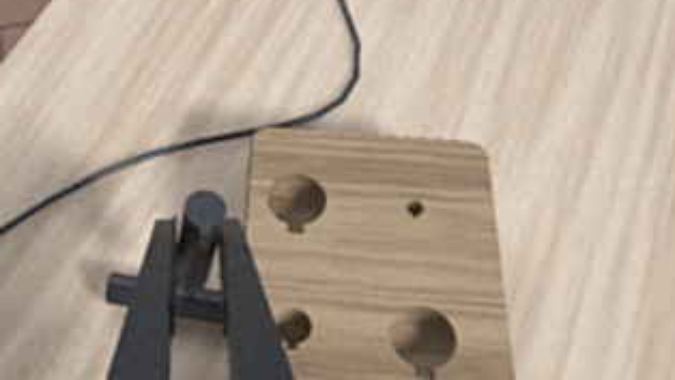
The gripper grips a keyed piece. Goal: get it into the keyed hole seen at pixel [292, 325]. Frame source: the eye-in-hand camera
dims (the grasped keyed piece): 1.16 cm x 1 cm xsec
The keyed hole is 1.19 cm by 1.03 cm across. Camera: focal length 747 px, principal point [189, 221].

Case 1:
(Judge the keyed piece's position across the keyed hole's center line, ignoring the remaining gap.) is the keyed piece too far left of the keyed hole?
yes
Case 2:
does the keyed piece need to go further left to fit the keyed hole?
no
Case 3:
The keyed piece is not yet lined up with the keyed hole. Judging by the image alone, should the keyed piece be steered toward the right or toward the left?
Toward the right
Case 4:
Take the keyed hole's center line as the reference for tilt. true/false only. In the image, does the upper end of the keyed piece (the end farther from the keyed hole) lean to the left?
false
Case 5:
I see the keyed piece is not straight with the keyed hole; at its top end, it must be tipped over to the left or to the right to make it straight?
It must be tipped to the left.
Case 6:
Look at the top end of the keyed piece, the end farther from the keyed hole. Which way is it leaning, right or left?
Right
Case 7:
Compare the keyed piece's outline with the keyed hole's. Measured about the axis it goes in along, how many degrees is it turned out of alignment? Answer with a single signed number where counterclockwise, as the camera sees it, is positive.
+6 degrees
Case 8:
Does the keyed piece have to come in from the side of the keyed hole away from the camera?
Yes
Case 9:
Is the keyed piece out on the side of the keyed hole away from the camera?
Yes
